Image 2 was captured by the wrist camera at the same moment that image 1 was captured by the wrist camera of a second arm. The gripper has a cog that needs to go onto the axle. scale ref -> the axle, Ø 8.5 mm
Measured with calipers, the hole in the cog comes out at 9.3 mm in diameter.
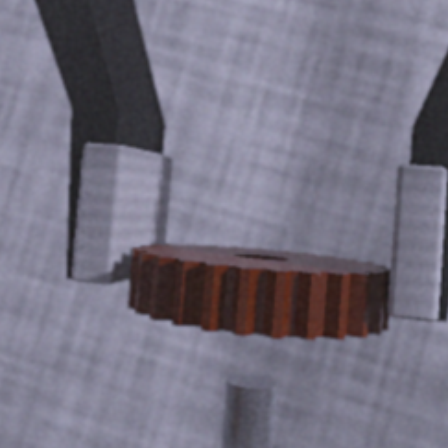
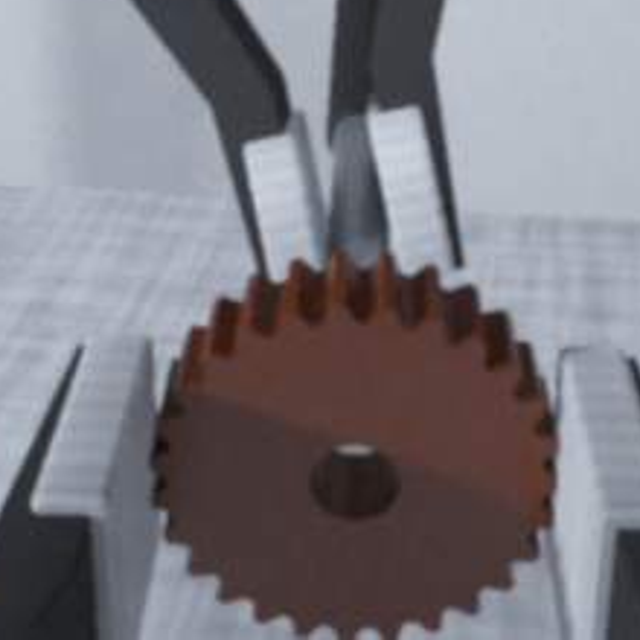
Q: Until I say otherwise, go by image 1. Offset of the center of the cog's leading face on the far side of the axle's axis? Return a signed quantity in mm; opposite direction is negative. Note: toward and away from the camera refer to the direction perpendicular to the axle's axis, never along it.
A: 0.0
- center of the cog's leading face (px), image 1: [257, 313]
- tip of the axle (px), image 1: [251, 381]
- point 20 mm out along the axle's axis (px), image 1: [261, 258]
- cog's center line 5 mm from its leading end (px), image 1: [259, 282]
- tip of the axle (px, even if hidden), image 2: [356, 349]
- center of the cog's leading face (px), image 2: [355, 418]
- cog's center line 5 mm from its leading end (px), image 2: [355, 453]
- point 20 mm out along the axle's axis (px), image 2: [354, 482]
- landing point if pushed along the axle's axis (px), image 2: [356, 349]
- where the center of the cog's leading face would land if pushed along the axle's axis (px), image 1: [251, 381]
